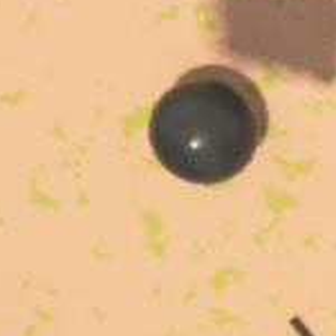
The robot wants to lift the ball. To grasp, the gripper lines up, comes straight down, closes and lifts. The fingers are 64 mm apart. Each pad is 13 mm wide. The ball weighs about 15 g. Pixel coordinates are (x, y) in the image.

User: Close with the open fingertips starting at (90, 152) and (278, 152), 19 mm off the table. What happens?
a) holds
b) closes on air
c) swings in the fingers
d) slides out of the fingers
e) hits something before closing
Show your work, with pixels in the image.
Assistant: Way in: clear.
The fingers overlap it by 16 mm from their tips.
Width at the pads: 35 mm
Once gripped, the pads press on it about 10° from head-on.
Weight: about 15 g
Center of mass: (205, 132), 7 mm horizontally from the middle of where it's gripped
The pads can hold that.
Answer: a
